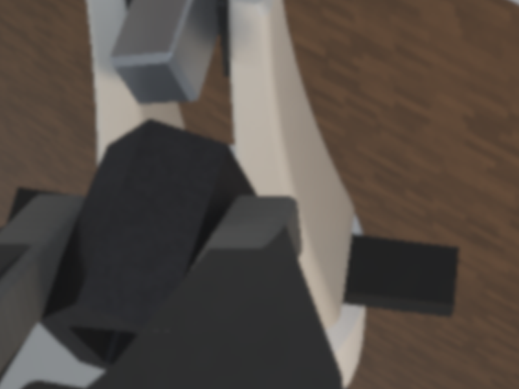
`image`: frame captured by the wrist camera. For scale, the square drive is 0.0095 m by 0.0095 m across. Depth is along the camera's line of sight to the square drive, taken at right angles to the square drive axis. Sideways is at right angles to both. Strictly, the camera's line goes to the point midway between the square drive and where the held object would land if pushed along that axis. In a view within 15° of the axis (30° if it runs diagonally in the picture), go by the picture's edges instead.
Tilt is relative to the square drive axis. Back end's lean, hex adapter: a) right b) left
b
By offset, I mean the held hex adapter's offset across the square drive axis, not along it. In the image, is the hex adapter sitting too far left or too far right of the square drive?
Right
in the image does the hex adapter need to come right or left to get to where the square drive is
left
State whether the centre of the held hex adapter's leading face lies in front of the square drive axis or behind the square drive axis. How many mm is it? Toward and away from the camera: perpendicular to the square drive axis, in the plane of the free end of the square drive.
7.6 mm behind
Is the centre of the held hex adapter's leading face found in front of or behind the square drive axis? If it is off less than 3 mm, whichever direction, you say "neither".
Behind
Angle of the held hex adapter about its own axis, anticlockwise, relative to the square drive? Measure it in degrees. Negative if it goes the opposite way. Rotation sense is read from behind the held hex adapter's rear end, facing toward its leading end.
1
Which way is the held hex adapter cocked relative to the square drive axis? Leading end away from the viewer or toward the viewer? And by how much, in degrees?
0 degrees
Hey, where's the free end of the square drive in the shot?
(151, 84)
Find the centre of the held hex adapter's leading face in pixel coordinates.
(182, 168)
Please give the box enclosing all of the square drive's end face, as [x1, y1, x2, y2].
[112, 61, 190, 105]
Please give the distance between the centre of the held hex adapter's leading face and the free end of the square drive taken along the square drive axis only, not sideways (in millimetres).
5.9
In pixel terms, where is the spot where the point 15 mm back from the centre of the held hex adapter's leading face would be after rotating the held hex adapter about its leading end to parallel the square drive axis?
(155, 268)
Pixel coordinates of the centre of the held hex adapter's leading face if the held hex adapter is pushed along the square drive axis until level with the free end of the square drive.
(193, 132)
